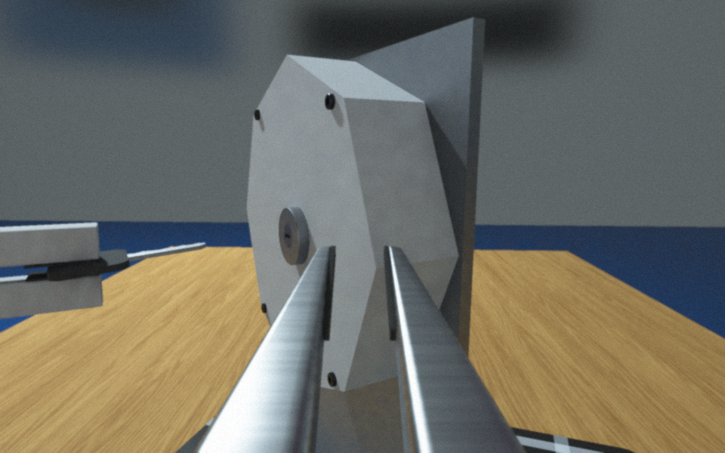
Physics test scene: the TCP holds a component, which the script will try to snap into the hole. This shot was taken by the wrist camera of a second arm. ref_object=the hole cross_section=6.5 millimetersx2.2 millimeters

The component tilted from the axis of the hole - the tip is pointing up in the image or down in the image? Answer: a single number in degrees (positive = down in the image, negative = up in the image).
-4
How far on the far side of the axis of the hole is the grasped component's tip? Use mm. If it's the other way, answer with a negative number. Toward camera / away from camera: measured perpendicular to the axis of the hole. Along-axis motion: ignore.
-1
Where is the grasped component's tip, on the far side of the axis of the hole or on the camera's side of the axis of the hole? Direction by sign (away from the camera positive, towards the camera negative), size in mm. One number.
-1
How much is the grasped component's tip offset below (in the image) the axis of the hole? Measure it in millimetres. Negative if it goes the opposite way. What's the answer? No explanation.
0
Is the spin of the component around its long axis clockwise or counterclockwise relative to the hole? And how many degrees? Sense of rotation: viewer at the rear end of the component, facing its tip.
Unclear from this view: somewhere between 4° clockwise and 30° counterclockwise. A closer look or another angle would help.
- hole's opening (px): (287, 236)
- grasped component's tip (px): (205, 245)
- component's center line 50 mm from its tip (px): (78, 265)
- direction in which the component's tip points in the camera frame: [0.86, -0.14, 0.49]
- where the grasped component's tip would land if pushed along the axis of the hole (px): (288, 236)
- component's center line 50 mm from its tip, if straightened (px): (77, 257)
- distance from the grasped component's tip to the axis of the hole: 1 mm
